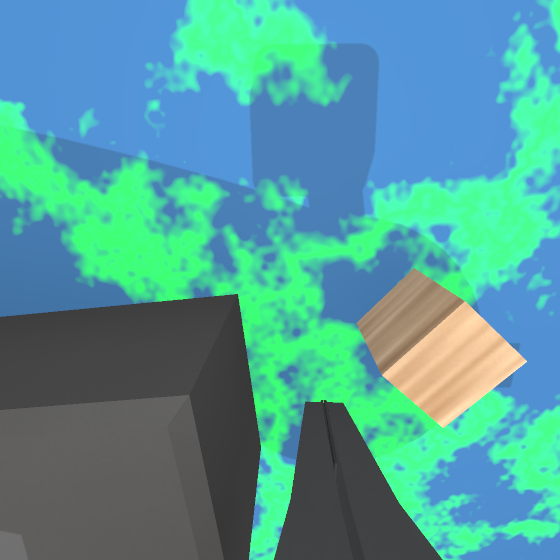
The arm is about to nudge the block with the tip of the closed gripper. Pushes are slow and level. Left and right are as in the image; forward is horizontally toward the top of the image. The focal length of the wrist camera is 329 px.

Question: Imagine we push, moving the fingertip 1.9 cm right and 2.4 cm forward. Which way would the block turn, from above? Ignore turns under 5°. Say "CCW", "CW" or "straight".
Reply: CW

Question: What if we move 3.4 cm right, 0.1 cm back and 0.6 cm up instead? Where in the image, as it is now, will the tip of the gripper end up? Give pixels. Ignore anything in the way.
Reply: (456, 439)

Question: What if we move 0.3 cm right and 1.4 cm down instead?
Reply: (329, 387)

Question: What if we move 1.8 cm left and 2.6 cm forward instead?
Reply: (257, 330)

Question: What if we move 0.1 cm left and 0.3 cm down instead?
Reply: (317, 409)

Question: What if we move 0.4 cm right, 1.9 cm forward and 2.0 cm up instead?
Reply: (354, 405)
